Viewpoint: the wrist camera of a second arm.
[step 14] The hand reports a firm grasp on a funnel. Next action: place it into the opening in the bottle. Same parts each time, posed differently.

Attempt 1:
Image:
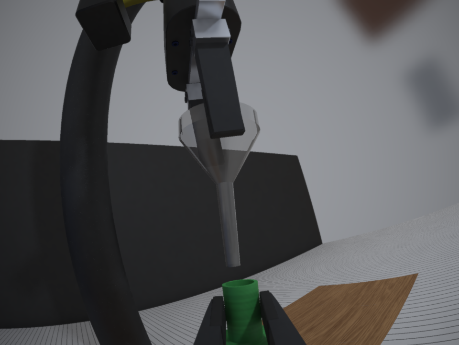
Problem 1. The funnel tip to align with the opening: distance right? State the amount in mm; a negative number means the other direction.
+2.7
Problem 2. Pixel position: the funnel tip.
(233, 265)
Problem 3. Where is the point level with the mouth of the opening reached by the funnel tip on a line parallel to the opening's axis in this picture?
(235, 283)

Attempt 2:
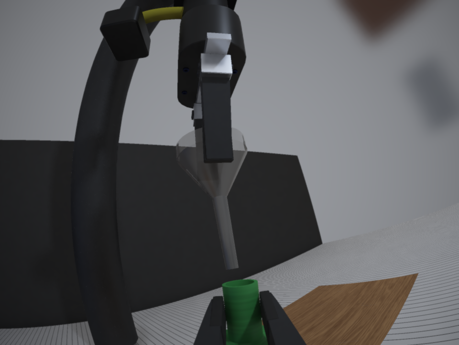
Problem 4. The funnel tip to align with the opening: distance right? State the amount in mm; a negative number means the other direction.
+3.6
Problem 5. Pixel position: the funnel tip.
(232, 268)
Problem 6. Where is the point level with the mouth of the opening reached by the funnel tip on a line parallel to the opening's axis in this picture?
(233, 278)

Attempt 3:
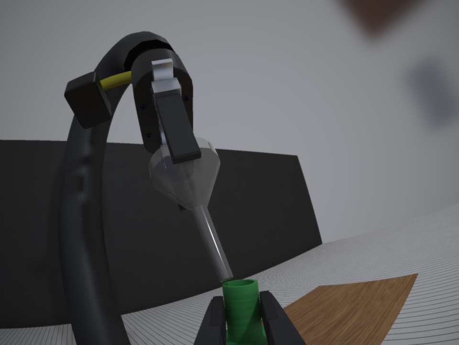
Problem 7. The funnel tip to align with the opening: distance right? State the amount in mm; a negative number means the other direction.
+7.2
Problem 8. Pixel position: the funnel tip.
(226, 279)
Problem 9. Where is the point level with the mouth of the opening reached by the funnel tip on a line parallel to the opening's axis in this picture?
(227, 284)

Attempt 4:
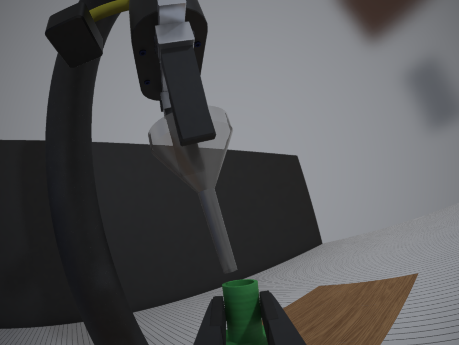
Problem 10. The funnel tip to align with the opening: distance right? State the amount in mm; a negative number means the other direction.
+4.6
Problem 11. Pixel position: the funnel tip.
(230, 271)
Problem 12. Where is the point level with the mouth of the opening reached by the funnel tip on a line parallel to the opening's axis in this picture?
(232, 284)

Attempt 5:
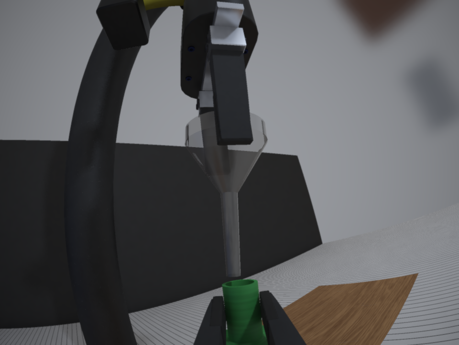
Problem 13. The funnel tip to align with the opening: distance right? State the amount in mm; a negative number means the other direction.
+3.2
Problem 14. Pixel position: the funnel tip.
(233, 275)
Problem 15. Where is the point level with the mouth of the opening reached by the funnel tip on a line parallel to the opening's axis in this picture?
(234, 283)

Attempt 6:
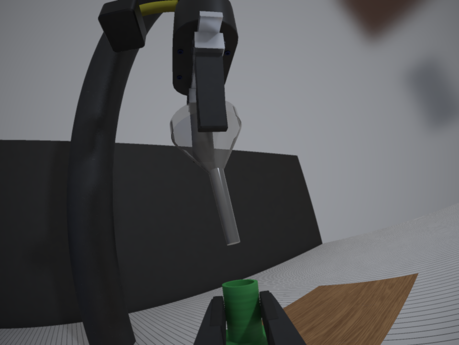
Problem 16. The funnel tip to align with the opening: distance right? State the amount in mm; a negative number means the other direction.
+1.1
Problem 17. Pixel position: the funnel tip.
(233, 243)
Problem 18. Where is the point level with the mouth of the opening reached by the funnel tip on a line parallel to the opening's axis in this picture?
(237, 281)

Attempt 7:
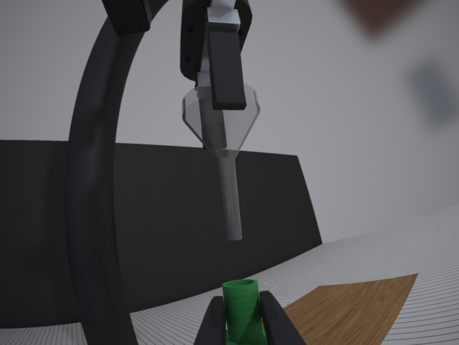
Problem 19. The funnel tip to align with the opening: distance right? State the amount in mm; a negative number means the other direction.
0.0
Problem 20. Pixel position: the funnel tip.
(235, 240)
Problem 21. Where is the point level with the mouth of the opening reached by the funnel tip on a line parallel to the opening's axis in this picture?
(239, 283)

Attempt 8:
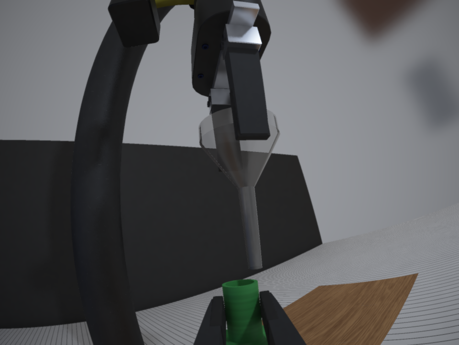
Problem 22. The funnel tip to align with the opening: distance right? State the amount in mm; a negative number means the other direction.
-10.0
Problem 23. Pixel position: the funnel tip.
(255, 268)
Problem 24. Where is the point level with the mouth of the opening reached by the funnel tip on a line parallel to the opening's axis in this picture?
(256, 280)
